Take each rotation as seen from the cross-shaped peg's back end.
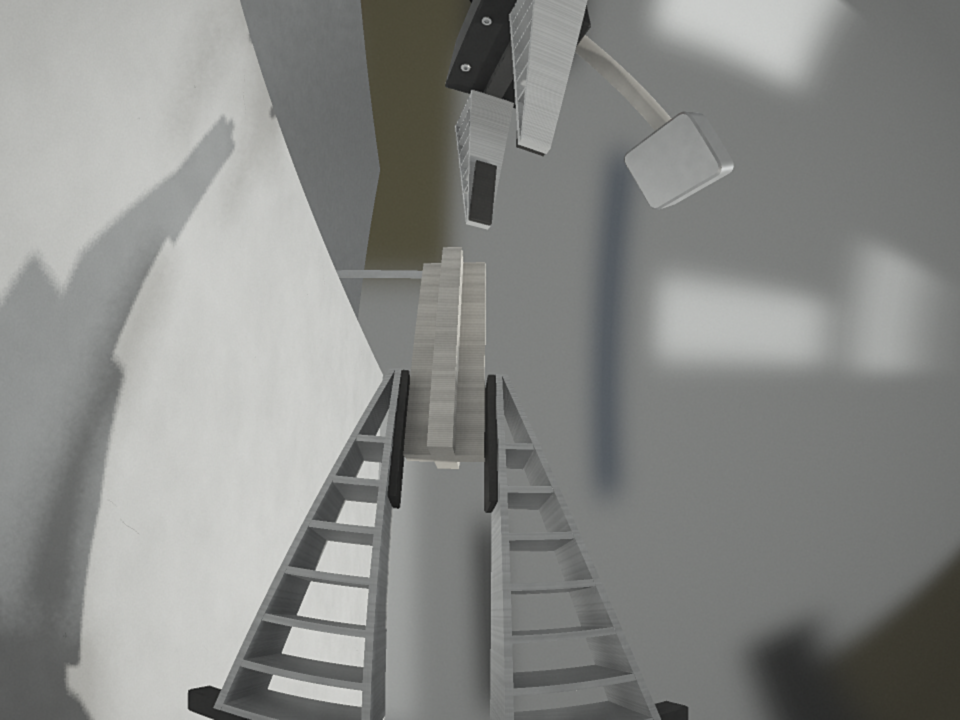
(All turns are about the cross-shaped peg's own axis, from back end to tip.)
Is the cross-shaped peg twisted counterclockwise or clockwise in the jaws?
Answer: Counterclockwise
